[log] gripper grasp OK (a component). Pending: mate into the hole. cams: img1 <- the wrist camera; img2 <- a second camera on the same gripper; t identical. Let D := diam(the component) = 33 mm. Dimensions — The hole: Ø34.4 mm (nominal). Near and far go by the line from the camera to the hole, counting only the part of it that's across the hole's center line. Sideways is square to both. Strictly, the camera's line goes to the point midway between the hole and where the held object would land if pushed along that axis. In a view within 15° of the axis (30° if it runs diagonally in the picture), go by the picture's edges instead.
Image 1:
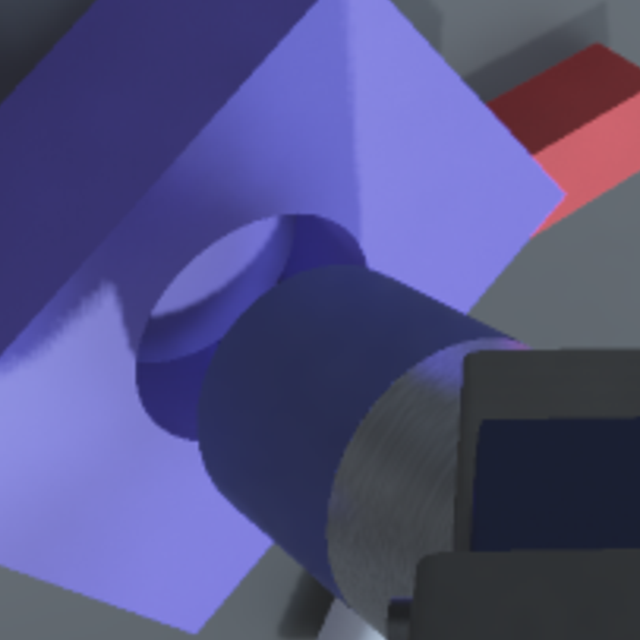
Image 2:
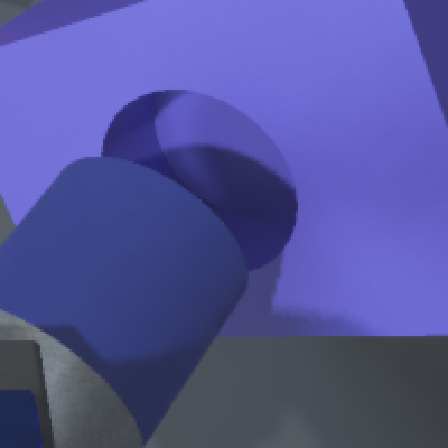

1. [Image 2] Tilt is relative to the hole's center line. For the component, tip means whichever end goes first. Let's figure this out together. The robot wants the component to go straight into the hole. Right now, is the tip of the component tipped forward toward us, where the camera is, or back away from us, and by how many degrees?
Forward toward us, 15 degrees.
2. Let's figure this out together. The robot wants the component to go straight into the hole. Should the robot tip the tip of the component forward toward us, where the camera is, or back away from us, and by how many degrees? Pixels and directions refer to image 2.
Back away from us, 15 degrees.
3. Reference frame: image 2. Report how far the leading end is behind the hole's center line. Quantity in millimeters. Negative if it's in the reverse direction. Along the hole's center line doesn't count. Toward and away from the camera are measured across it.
+0.3
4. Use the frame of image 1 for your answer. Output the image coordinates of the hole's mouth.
[258, 330]
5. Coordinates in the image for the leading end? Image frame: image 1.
[320, 394]
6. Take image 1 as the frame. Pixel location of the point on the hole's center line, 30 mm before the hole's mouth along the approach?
[390, 467]
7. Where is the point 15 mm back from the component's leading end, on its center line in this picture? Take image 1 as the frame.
[385, 437]
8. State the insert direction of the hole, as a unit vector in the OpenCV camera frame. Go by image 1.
[-0.63, -0.44, 0.64]
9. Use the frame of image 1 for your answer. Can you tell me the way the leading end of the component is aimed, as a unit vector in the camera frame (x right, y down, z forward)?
[-0.61, -0.18, 0.77]
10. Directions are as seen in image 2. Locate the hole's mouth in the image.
[193, 185]
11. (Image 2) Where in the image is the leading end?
[148, 234]
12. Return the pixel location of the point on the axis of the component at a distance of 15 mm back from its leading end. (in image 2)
[97, 304]
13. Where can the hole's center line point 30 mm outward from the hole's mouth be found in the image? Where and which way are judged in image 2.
[98, 281]
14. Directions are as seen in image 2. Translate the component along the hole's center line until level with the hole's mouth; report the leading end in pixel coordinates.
[193, 187]
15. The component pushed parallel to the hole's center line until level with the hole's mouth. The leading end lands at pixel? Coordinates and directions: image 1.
[257, 328]
